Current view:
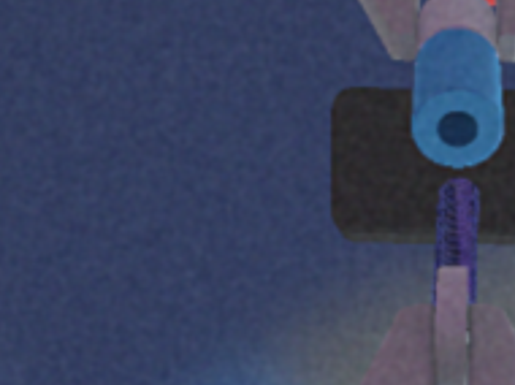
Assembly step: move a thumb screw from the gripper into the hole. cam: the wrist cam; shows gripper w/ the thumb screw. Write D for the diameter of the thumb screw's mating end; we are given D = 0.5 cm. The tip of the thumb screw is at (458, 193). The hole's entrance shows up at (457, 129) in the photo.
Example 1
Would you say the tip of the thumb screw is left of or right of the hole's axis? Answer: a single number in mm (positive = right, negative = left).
0
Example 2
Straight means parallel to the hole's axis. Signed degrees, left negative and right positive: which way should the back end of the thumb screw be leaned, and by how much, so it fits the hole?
+2°
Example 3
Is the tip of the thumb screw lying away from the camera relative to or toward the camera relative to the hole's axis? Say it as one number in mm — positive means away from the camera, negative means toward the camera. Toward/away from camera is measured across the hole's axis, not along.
-2
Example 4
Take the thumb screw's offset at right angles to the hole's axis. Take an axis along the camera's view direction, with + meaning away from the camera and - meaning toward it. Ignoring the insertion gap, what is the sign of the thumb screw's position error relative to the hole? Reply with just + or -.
-
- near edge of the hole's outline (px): (457, 110)
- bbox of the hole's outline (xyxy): [436, 110, 478, 147]
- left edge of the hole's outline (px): (436, 129)
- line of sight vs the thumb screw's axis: 34°
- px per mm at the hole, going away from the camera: 6.3
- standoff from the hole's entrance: 18 mm
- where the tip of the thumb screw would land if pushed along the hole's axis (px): (458, 118)
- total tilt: 2°
